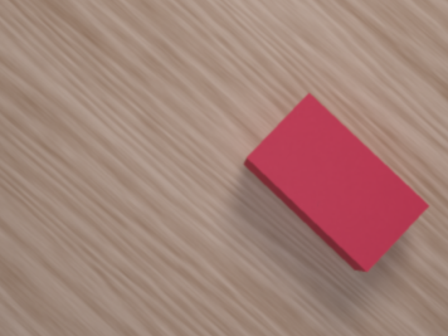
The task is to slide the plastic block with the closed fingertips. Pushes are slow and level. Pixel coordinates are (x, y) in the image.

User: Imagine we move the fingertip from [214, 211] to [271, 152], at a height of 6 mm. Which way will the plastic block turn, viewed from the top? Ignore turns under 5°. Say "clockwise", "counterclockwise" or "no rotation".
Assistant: clockwise
